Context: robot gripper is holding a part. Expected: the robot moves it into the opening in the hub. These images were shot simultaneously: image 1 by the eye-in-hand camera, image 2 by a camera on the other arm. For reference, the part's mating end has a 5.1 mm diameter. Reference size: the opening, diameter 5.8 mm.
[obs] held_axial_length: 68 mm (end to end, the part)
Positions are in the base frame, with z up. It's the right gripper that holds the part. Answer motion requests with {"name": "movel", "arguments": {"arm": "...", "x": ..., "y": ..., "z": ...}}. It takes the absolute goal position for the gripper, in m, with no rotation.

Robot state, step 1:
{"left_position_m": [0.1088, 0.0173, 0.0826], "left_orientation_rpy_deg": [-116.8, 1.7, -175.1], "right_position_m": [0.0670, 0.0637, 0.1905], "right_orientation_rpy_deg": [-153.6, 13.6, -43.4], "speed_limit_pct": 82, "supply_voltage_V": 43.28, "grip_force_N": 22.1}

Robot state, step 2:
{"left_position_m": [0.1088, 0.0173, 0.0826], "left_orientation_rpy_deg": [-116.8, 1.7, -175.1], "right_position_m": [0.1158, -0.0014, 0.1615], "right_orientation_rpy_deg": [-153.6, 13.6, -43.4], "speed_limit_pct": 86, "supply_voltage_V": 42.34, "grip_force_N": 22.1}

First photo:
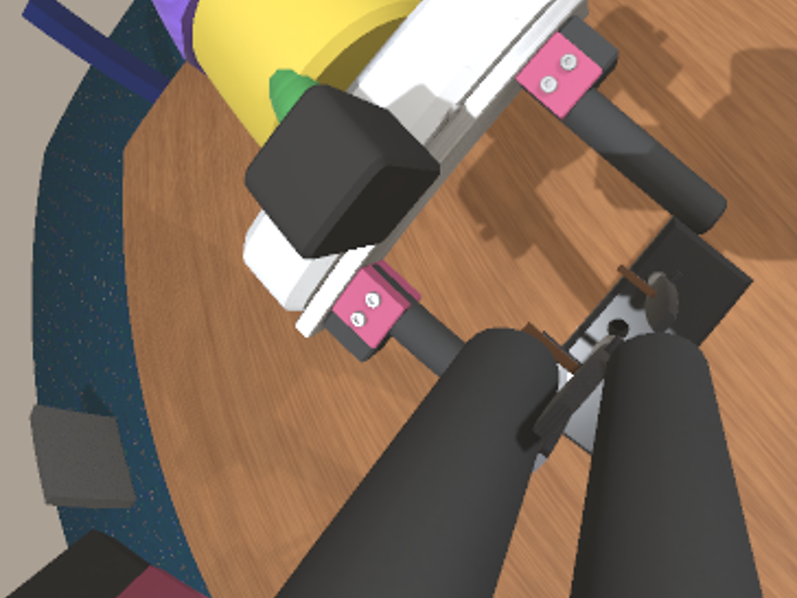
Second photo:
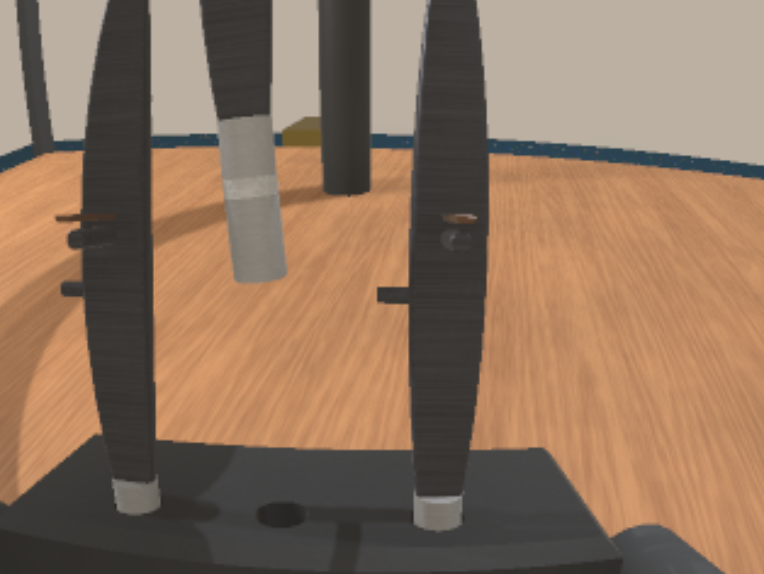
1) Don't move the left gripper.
{"name": "movel", "arguments": {"arm": "left", "x": 0.1088, "y": 0.0173, "z": 0.0826}}
